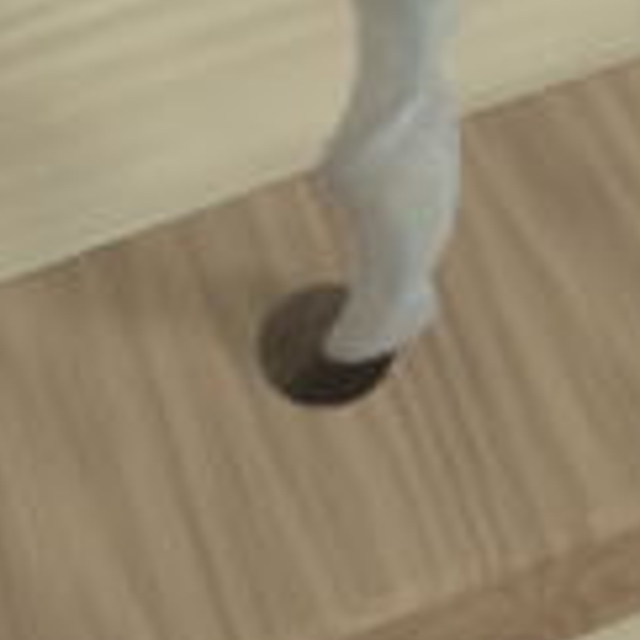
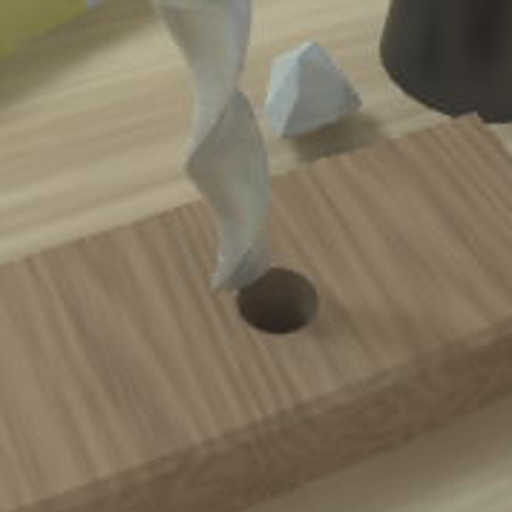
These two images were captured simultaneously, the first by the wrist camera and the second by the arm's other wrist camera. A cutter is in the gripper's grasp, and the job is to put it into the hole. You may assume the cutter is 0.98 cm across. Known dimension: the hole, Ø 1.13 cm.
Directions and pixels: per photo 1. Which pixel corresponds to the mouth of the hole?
(326, 344)
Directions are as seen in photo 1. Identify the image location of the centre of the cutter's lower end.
(380, 326)
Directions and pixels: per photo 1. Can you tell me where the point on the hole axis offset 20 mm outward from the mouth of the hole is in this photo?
(296, 203)
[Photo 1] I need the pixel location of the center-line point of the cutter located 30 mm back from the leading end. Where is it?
(391, 78)
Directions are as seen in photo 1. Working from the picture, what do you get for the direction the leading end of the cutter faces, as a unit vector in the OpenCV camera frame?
[-0.12, 0.48, 0.87]
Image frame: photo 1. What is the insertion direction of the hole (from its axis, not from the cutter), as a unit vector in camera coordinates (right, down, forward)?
[-0.03, 0.47, 0.88]
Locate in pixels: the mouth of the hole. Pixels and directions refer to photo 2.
(277, 300)
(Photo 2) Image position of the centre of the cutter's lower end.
(242, 272)
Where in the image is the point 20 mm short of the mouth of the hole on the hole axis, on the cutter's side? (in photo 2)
(283, 202)
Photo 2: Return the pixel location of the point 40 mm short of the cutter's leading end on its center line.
(206, 36)
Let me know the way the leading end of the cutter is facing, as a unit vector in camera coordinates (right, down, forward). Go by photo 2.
[0.09, 0.63, 0.77]
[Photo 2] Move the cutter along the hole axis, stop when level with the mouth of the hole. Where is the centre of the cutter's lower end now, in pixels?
(242, 293)
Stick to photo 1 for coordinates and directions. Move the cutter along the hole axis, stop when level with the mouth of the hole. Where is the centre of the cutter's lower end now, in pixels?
(385, 357)
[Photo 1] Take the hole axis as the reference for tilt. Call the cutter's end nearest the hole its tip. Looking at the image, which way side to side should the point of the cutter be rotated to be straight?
Right
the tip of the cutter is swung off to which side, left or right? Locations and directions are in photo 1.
left
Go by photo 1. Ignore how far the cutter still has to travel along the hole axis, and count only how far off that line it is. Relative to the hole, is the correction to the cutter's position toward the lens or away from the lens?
Away from the lens
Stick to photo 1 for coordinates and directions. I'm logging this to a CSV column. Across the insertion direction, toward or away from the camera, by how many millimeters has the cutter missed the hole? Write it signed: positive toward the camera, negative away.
2.1
